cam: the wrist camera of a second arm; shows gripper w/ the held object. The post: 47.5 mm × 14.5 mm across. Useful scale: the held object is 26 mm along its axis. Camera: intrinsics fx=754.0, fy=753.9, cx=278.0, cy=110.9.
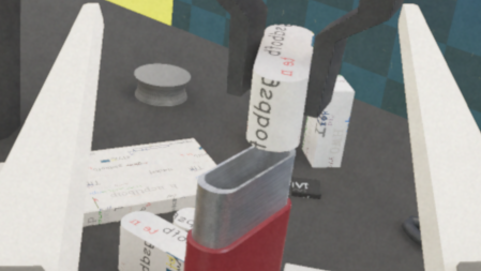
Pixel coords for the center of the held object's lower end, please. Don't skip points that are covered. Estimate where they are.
(277, 117)
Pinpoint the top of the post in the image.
(249, 164)
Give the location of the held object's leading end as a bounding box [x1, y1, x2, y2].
[246, 87, 305, 152]
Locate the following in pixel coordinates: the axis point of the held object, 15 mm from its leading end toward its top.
(282, 80)
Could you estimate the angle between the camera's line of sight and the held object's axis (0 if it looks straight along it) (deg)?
63
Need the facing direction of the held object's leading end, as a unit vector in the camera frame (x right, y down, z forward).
[-0.11, 0.88, 0.46]
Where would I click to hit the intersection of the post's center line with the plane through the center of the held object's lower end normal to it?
(252, 137)
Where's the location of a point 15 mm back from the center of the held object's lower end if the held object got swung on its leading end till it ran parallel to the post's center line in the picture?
(283, 79)
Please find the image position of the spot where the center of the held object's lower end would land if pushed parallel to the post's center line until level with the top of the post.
(273, 143)
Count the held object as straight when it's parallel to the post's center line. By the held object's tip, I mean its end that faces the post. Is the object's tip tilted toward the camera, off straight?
No.
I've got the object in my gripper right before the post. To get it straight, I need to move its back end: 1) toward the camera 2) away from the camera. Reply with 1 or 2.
2
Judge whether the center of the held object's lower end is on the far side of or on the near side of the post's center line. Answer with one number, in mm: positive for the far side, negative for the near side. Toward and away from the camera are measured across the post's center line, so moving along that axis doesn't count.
18.7
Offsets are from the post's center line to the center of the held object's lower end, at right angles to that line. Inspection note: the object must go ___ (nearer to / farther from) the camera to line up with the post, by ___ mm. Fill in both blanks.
Nearer to, 18.7 mm
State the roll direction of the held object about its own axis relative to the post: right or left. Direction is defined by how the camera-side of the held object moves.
right
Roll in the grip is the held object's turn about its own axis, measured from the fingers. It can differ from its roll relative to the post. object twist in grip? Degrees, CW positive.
-15°
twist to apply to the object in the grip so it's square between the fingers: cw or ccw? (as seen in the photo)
cw
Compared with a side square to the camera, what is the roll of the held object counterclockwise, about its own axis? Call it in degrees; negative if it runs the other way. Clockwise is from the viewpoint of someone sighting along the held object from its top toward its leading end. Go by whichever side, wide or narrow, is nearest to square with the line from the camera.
-2
